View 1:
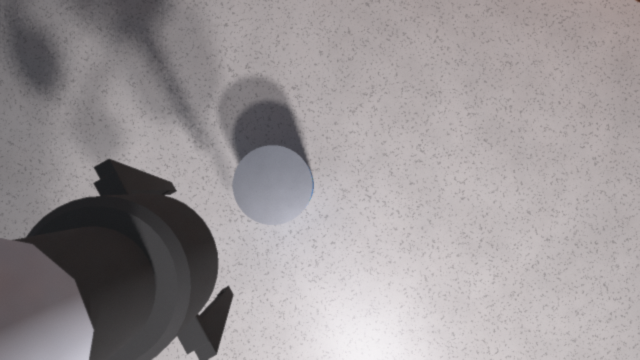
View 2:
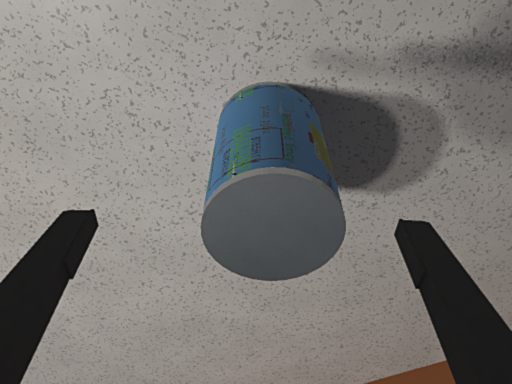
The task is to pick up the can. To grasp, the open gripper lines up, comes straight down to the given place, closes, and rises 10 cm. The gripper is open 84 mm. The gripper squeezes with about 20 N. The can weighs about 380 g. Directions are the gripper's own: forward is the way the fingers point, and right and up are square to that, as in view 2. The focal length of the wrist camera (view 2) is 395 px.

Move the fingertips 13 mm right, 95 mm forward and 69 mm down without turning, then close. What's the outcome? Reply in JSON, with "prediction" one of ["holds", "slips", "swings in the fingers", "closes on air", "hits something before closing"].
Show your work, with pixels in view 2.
Open fingertips: [198, 200] and [342, 205]
Their height above the table: 80 mm
Way in: clear.
The fingers overlap it by 30 mm from their tips.
Width at the pads: 73 mm
Once gripped, the pads press on it head-on.
Weight: about 380 g
Center of mass: [270, 172], 5 mm horizontally from the middle of where it's gripped
The pads can hold that.
Answer: {"prediction": "holds"}

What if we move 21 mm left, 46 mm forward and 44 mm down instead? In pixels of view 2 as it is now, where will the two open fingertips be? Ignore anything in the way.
[103, 223] and [294, 229]

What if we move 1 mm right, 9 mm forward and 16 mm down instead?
[119, 236] and [380, 244]

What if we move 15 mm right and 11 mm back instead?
[142, 245] and [464, 255]

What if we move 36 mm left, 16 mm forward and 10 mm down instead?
[6, 203] and [264, 211]

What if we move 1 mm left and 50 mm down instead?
[123, 323] and [359, 329]

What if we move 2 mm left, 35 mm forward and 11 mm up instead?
[116, 122] and [368, 131]

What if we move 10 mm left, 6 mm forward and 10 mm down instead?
[77, 228] and [351, 236]

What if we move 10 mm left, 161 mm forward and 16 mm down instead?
[169, 68] and [302, 73]
